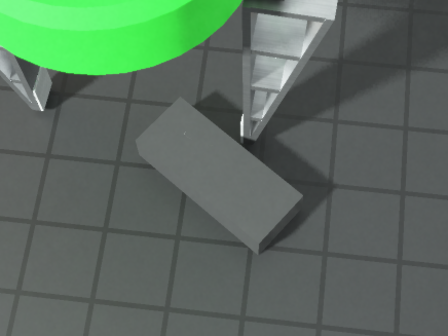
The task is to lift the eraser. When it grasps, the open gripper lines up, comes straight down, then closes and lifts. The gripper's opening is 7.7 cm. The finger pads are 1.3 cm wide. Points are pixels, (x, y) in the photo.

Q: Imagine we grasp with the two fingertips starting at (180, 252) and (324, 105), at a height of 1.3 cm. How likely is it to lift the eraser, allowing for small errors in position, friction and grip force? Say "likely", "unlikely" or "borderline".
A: borderline
